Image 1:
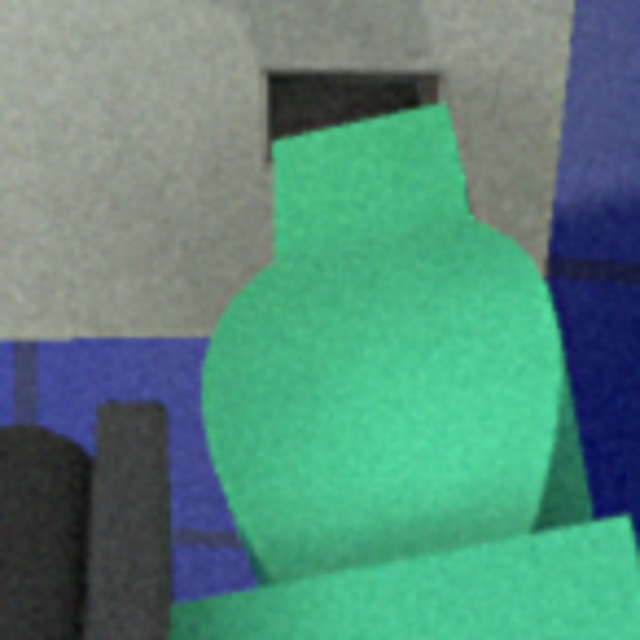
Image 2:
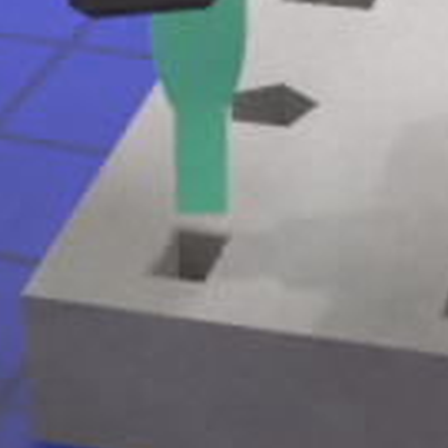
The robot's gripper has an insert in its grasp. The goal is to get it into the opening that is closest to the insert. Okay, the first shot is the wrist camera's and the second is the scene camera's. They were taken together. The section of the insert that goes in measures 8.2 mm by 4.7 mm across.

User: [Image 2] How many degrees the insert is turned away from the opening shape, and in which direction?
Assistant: 15° counterclockwise
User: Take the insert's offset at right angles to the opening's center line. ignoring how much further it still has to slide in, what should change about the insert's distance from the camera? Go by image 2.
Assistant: make it farther
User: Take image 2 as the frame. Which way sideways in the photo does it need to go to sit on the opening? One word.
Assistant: left
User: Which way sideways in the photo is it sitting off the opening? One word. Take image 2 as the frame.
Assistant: right
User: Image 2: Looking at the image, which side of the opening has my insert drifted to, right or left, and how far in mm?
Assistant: Right, 1.3 mm
